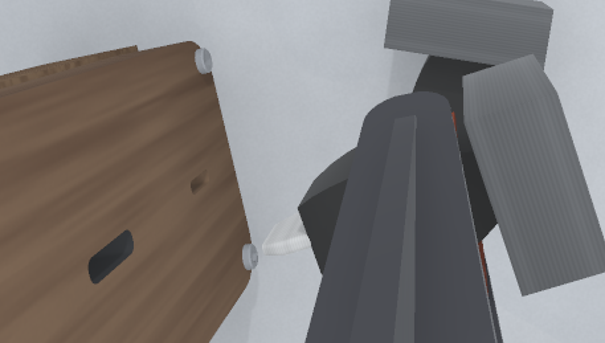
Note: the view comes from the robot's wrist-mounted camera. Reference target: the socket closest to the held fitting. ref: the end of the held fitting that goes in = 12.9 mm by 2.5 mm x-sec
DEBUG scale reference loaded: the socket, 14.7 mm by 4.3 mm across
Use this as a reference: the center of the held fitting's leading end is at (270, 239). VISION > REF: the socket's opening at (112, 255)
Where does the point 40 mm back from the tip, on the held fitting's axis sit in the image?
(508, 166)
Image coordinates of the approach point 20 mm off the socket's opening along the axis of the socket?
(229, 233)
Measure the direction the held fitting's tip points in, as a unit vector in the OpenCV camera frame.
[-0.95, 0.31, 0.08]
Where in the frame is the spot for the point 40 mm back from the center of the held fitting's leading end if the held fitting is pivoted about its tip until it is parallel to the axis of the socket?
(515, 194)
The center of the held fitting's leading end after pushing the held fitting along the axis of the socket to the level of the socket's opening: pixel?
(114, 268)
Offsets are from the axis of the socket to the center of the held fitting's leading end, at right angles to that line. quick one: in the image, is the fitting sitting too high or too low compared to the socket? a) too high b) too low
b
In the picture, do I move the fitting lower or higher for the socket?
Move it higher in the picture.
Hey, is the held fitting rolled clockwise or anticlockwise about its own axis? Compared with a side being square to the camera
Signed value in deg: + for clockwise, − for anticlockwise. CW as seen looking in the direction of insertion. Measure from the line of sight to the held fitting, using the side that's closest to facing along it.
-17.8
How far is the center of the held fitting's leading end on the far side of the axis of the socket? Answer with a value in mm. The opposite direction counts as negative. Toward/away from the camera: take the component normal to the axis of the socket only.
1
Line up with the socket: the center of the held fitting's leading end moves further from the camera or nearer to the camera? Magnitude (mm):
Nearer, 1 mm
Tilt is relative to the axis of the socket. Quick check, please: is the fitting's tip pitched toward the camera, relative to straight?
No
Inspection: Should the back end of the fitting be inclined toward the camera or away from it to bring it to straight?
The back end should be inclined 1.6° away from the camera.
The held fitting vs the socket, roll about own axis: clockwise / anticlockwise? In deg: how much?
Anticlockwise, 1.5 degrees
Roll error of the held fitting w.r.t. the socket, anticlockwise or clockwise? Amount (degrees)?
Anticlockwise, 1.5 degrees
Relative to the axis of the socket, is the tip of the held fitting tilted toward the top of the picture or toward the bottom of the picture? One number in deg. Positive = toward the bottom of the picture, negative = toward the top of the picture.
6.3
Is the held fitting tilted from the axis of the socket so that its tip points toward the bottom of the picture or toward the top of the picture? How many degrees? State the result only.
Down, 6.3 degrees
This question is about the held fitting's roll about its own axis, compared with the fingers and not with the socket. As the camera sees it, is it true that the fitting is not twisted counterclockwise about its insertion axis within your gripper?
Yes
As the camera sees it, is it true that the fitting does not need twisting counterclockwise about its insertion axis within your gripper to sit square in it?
No
